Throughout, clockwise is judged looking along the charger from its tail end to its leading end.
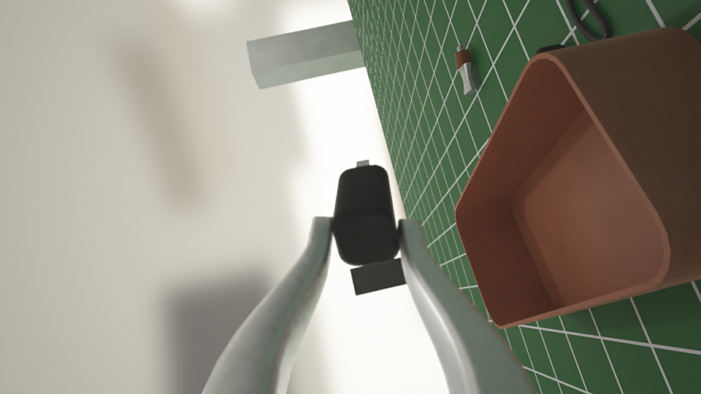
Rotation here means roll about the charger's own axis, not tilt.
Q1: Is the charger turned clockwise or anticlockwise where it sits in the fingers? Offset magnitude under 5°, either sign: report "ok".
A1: Anticlockwise
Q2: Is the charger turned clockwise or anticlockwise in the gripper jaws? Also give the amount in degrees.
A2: 13° anticlockwise
